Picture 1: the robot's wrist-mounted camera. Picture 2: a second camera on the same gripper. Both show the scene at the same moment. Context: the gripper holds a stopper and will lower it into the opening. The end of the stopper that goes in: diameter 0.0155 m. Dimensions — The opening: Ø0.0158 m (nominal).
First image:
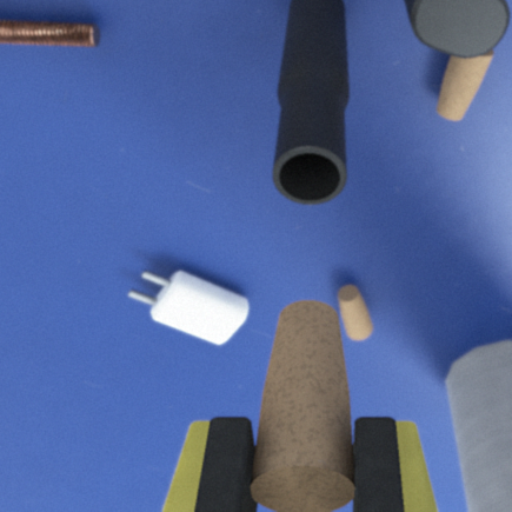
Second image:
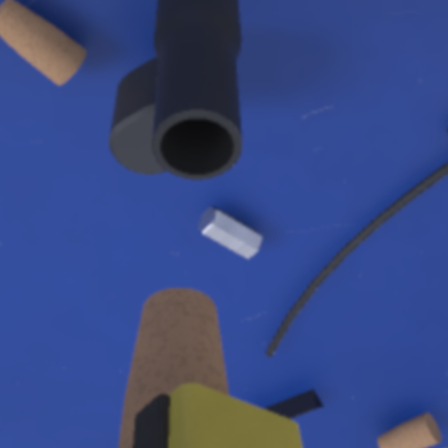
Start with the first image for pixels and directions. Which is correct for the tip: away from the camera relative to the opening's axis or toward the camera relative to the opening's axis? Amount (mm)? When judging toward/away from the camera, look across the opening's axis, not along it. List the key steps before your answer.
The first image: tip at (308, 319), opening at (309, 177)
The second image: tip at (179, 311), opening at (197, 147)
Let g be the gap along the axis, d the offset away from the first image's camera, and s the offset to the right in the first image
s ≈ 1.2 mm
In the first image it looks 28.6 mm out along the axis: 0.62 g + 0.78 d = 28.6
In the second image it looks 27.0 mm out along the axis: 0.64 g - 0.46 d + 0.62 s = 27.0
Solving: g = 42.9 mm, d = 2.6 mm
Final answer: Away, 2.6 mm
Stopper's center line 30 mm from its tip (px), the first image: (303, 473)
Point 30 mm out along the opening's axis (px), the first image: (305, 263)
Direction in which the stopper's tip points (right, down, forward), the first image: [0.00, -0.59, 0.81]
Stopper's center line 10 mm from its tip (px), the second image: (178, 365)
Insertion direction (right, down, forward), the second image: [0.00, -0.59, 0.81]
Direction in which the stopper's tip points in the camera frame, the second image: [0.00, -0.59, 0.81]
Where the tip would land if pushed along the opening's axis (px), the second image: (184, 145)
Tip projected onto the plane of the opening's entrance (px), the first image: (313, 185)
